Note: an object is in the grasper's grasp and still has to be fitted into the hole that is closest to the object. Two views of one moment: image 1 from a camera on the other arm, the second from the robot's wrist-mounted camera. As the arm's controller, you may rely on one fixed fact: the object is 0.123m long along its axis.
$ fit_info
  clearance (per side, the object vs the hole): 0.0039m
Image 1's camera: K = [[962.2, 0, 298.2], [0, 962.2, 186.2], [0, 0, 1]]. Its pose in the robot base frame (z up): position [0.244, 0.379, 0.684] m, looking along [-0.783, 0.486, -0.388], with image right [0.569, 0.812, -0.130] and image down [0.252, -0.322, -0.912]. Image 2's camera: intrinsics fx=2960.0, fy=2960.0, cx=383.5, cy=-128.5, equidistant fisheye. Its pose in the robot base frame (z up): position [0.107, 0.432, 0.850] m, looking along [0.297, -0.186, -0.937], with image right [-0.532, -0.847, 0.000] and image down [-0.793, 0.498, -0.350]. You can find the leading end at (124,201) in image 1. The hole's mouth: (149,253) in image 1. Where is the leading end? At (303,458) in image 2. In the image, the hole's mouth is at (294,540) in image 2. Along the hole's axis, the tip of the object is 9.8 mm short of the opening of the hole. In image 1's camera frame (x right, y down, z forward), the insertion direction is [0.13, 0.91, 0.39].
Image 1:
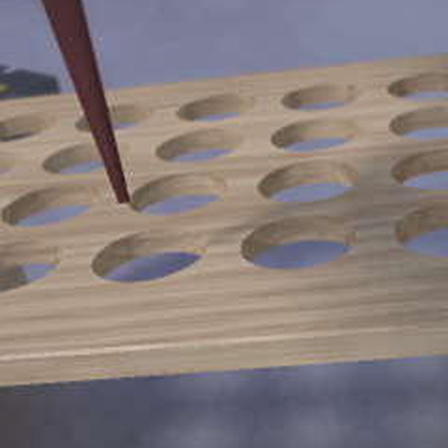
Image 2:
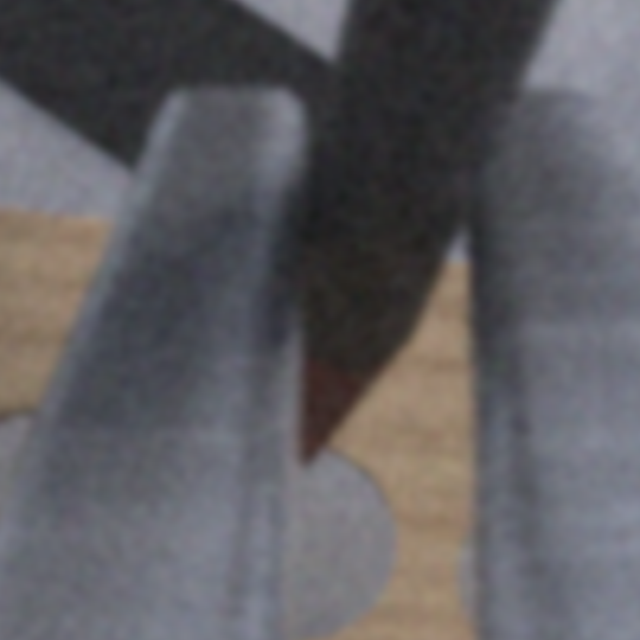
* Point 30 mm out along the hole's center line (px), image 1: (102,31)
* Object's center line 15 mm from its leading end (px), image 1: (88,87)
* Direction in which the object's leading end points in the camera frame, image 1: [0.21, 0.90, 0.39]
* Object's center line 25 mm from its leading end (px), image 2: (323,395)
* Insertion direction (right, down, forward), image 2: [0.00, 0.35, 0.94]
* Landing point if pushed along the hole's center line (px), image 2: (306,479)
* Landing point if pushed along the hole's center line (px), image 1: (139,271)

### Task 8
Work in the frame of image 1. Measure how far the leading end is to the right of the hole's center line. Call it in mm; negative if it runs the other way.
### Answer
-1.7

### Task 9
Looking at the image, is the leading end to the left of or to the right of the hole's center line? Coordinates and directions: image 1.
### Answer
Left

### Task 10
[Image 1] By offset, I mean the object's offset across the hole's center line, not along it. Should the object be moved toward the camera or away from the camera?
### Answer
away from the camera

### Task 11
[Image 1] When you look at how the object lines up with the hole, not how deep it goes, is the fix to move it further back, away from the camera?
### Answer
Yes

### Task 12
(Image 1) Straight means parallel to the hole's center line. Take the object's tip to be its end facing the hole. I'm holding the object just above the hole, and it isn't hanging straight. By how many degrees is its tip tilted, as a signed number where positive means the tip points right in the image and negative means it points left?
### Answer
4°

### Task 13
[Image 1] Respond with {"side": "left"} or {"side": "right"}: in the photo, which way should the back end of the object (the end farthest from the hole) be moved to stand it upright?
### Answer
{"side": "right"}

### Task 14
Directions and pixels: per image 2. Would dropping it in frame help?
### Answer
Yes
